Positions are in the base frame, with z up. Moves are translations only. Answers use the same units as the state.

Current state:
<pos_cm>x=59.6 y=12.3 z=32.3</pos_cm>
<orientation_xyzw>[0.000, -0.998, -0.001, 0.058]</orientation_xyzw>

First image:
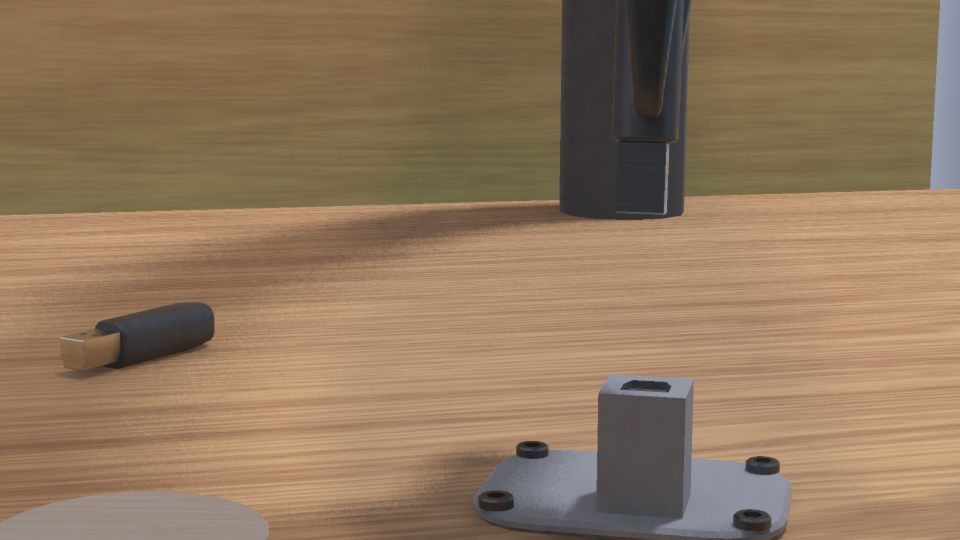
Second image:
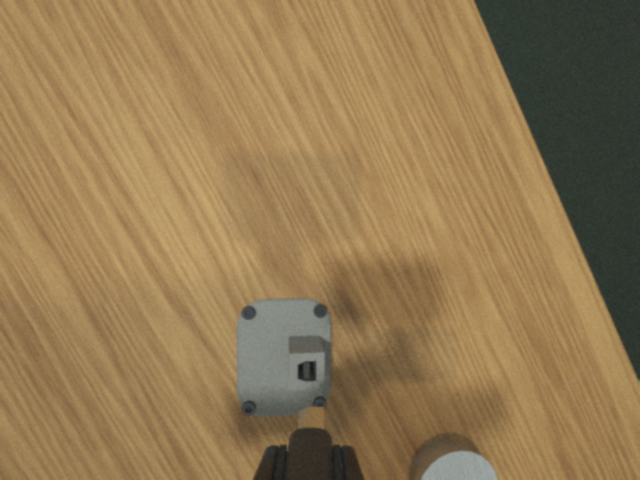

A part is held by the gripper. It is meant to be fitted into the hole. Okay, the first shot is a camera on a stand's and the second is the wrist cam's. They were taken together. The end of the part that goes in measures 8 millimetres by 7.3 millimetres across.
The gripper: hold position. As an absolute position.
x=59.6 y=12.3 z=32.3

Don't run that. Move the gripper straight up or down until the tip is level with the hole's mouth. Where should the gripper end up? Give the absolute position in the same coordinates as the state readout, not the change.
x=59.6 y=12.3 z=29.4
